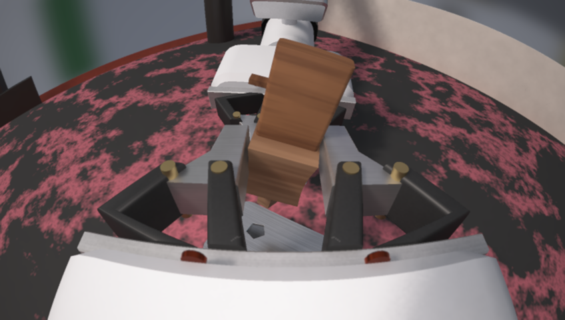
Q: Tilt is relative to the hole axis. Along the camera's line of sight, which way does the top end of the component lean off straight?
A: Toward the camera
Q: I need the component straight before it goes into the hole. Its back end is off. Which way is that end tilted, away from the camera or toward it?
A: Toward the camera.
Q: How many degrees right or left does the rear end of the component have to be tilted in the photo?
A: 12° left.
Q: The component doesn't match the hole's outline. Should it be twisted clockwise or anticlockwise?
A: clockwise
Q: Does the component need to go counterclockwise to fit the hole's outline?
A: No
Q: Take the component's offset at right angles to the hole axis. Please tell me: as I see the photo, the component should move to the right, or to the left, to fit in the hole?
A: To the left
